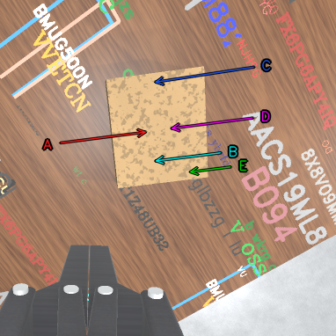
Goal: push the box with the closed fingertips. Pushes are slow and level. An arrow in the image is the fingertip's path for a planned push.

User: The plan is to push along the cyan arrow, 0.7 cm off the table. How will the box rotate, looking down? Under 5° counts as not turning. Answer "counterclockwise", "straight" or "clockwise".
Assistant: clockwise
